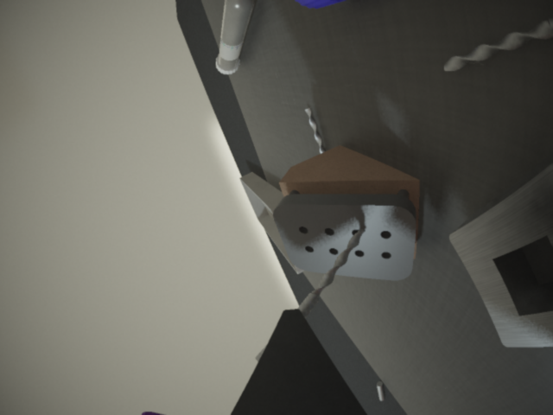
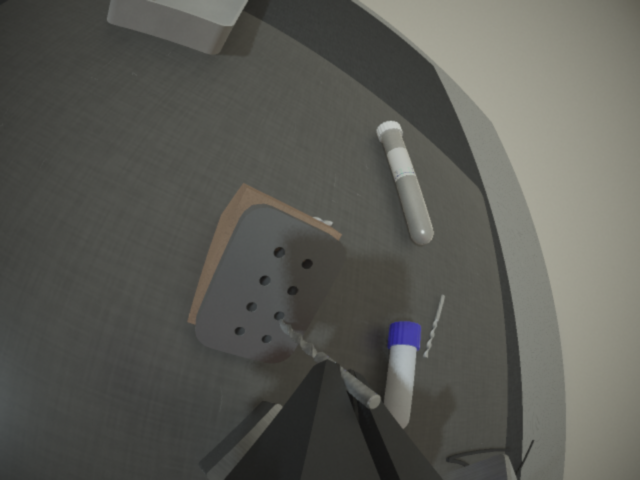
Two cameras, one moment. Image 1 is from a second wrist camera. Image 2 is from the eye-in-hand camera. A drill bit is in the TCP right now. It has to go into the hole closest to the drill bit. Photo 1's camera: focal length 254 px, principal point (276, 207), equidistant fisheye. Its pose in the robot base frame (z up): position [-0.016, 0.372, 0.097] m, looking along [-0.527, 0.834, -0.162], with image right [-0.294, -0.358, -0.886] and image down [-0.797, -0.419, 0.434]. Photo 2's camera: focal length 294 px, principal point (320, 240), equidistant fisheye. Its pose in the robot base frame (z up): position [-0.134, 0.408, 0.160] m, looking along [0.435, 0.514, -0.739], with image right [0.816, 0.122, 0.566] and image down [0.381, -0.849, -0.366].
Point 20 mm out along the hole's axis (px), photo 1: (345, 271)
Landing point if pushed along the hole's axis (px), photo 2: (281, 322)
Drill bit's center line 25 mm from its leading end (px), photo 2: (307, 346)
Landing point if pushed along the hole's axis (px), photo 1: (362, 229)
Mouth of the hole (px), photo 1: (356, 233)
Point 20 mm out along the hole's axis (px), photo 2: (292, 346)
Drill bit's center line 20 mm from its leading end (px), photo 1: (336, 266)
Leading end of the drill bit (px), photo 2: (281, 323)
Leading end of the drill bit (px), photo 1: (361, 230)
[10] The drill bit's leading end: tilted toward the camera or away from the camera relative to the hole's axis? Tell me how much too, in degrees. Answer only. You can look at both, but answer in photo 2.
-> Away, 11.1 deg
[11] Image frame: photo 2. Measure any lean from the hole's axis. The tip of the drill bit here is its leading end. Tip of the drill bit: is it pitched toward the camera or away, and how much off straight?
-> Away, 11.1°
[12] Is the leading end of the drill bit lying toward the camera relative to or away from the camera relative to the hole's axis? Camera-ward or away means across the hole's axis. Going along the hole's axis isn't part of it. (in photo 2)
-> Away
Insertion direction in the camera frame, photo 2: [-0.34, -0.30, 0.89]
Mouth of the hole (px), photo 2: (279, 316)
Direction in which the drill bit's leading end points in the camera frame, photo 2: [-0.45, -0.06, 0.89]
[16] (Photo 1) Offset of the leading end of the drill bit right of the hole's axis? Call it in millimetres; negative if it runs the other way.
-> 1.7
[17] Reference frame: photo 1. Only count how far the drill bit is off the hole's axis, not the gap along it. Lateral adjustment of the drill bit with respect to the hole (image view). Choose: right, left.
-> Left
